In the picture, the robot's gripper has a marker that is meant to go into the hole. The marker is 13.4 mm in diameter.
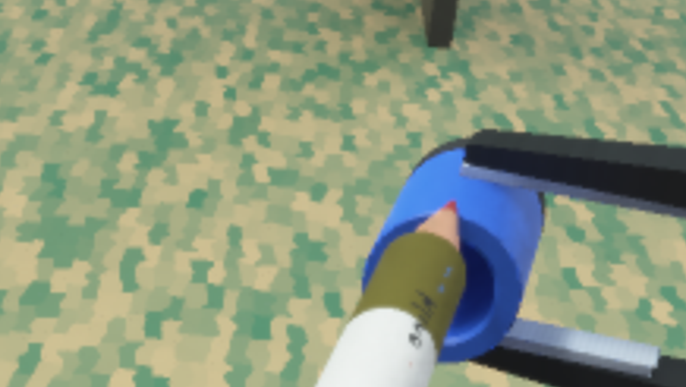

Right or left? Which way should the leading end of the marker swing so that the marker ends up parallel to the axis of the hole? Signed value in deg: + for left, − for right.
0
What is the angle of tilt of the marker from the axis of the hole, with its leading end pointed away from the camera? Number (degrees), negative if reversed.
0
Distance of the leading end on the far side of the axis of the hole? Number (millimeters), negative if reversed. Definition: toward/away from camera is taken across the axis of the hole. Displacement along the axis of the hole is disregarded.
-15.0
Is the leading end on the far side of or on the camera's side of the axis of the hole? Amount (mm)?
Camera's side, 15.0 mm
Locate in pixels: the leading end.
(452, 204)
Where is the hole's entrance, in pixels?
(440, 290)
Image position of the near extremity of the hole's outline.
(460, 243)
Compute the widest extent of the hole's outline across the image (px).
106 px
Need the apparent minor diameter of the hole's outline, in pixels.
100 px
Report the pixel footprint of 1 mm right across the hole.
5.8
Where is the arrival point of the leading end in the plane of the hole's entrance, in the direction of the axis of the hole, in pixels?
(452, 203)
